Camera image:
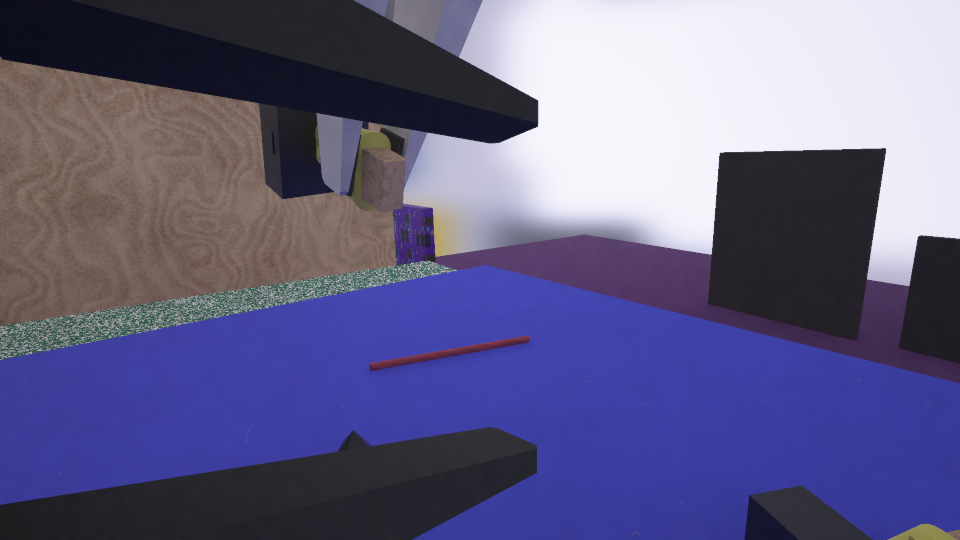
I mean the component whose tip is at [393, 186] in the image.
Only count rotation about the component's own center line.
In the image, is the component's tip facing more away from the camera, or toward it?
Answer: Toward
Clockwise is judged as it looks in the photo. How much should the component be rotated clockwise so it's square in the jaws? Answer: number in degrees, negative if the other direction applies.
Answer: 8
